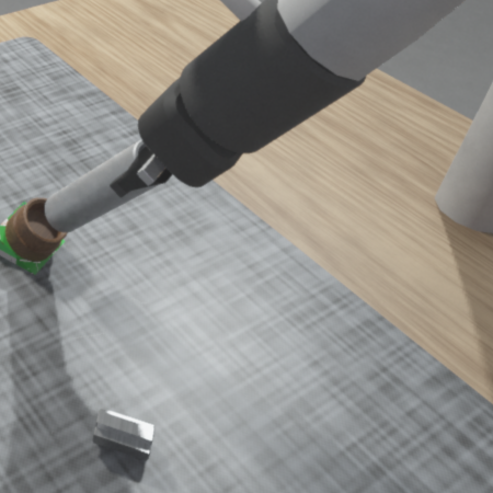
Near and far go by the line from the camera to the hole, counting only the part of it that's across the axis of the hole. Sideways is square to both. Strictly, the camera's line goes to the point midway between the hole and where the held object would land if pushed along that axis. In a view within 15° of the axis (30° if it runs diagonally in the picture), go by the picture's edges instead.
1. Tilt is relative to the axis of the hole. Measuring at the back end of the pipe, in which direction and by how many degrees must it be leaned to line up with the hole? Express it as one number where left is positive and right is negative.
+9°

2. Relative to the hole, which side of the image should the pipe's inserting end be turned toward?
Right

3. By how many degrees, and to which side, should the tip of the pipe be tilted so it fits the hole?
9° to the right

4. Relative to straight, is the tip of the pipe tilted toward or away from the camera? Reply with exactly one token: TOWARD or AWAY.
AWAY

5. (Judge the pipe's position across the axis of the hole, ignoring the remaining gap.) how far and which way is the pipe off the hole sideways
4.8 mm right

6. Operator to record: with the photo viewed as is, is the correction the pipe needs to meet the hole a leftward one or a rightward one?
Leftward
